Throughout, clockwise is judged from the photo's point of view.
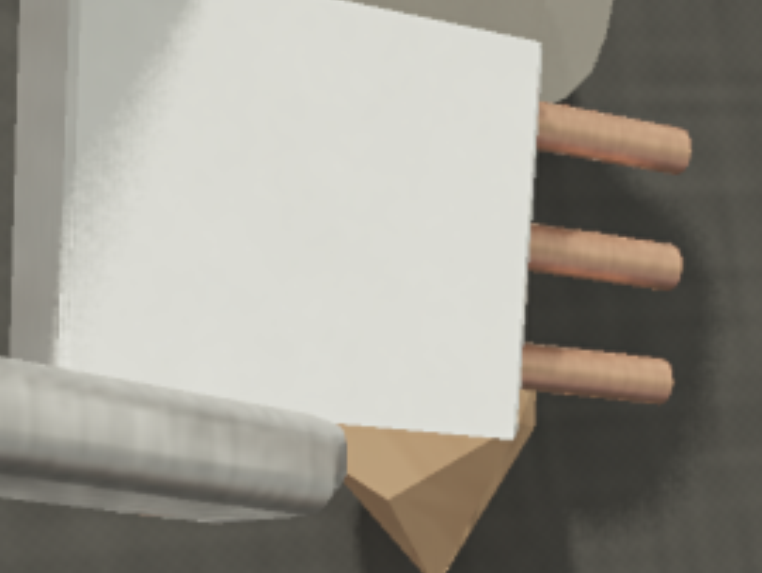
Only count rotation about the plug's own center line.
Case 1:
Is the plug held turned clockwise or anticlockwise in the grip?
Clockwise

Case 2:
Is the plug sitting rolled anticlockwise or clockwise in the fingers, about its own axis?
Clockwise
